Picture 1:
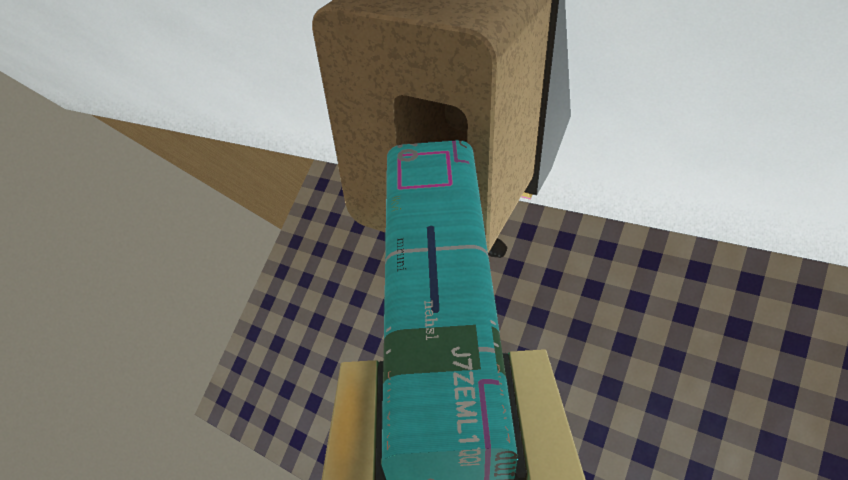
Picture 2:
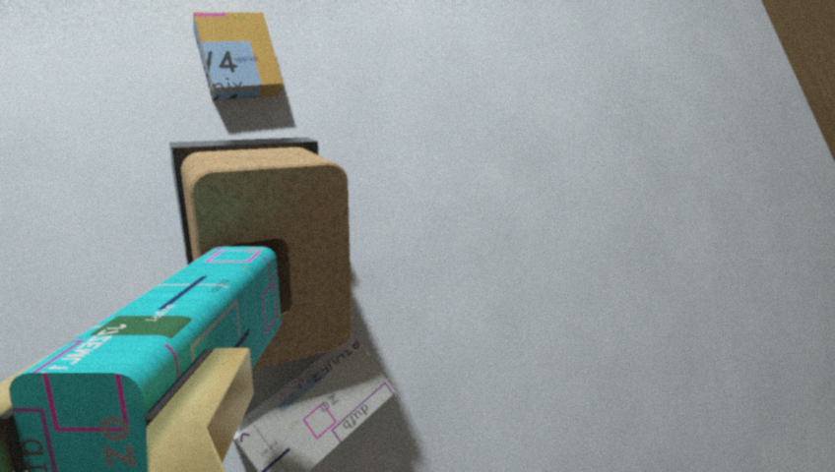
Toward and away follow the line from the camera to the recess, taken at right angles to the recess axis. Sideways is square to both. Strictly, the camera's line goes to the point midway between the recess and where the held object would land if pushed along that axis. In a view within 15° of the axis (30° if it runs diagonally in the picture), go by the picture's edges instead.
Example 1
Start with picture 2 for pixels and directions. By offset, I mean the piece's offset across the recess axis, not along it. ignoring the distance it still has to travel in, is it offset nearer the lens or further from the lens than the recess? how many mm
nearer the lens, 4 mm
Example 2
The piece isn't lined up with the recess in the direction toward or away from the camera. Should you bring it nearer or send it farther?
Farther
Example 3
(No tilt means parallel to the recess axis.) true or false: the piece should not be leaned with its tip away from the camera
true
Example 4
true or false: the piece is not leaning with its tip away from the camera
false
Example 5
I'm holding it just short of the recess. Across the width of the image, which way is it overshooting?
To the left.
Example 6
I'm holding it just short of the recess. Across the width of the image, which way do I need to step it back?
To the right.
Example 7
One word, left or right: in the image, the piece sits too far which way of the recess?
left
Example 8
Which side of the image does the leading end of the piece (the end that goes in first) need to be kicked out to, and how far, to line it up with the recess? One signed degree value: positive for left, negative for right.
25°
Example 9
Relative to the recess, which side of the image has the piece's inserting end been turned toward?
Right
